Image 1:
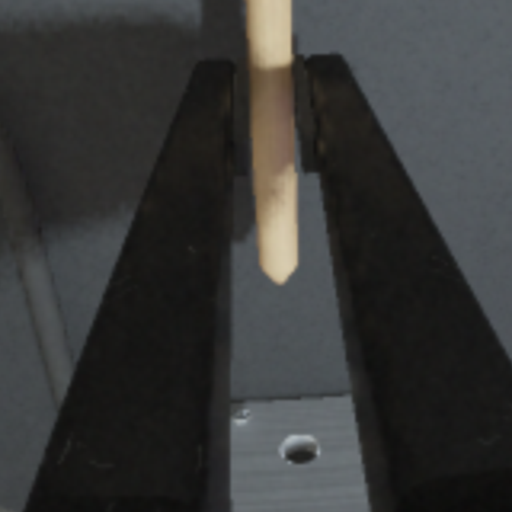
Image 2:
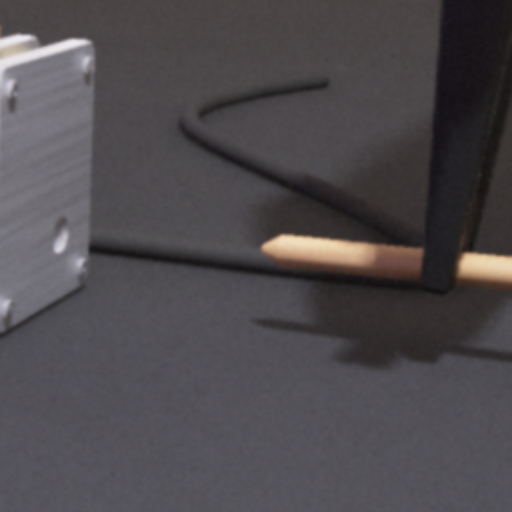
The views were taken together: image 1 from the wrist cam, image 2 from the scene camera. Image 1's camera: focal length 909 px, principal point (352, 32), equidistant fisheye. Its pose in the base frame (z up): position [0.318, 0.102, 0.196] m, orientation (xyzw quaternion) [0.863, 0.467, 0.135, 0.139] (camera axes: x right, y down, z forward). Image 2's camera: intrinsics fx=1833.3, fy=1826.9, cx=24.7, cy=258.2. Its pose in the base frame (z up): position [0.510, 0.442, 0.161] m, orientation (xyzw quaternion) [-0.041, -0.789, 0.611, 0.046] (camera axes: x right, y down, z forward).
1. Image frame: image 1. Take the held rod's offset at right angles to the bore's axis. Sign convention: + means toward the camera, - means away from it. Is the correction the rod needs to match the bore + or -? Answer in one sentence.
The correction is -.

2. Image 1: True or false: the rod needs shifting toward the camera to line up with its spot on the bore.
False

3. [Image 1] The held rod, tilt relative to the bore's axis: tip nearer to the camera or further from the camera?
Further

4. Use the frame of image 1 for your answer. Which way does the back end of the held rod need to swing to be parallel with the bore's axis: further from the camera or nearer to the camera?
Further
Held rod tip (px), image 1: (279, 279)
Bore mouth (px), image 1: (300, 448)
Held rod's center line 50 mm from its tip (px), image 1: (269, 30)
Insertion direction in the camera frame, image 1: [0.01, 0.93, 0.37]
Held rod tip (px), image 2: (263, 249)
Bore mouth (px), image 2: (60, 234)
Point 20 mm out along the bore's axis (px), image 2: (139, 244)
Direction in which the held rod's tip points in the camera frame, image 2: [-0.90, -0.10, 0.41]
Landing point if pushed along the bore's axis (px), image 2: (63, 224)
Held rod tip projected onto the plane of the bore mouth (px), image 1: (292, 455)
